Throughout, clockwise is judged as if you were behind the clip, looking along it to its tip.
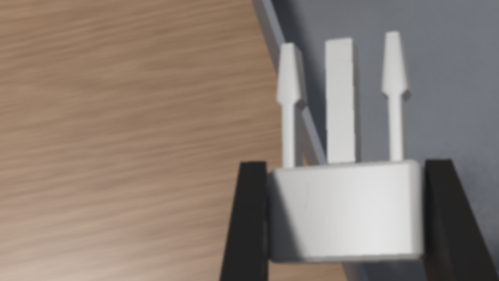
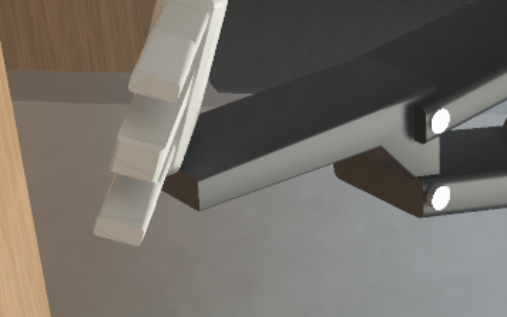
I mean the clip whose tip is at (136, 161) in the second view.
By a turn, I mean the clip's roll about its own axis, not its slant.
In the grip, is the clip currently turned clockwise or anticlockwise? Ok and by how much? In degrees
17° anticlockwise

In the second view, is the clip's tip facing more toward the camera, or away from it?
Toward
